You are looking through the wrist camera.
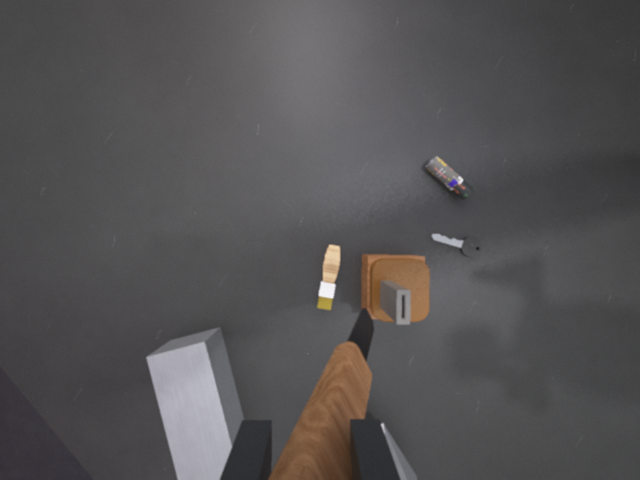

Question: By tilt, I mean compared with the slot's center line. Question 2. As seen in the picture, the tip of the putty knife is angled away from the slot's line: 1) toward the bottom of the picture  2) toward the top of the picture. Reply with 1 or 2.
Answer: 2
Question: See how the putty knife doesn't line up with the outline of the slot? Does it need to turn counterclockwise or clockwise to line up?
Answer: clockwise
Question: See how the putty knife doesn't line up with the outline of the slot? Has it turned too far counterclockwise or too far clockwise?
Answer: counterclockwise
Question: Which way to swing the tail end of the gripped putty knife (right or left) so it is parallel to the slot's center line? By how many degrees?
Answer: 20.7 deg right
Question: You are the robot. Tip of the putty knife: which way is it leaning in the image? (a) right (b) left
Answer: a
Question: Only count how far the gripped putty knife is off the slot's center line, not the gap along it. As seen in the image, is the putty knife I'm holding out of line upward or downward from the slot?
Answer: downward
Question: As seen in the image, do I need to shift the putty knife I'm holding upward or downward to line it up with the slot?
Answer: upward
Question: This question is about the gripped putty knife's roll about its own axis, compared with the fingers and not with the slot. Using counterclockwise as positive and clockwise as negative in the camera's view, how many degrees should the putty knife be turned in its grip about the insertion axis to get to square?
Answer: -30.4°
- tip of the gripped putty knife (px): (369, 314)
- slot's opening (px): (403, 307)
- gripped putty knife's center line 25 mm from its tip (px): (363, 331)
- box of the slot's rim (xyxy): [402, 295, 404, 318]
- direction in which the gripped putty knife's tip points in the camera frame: [0.33, -0.08, 0.94]
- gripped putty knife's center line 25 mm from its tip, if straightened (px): (379, 328)
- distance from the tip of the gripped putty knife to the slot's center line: 24.8 mm
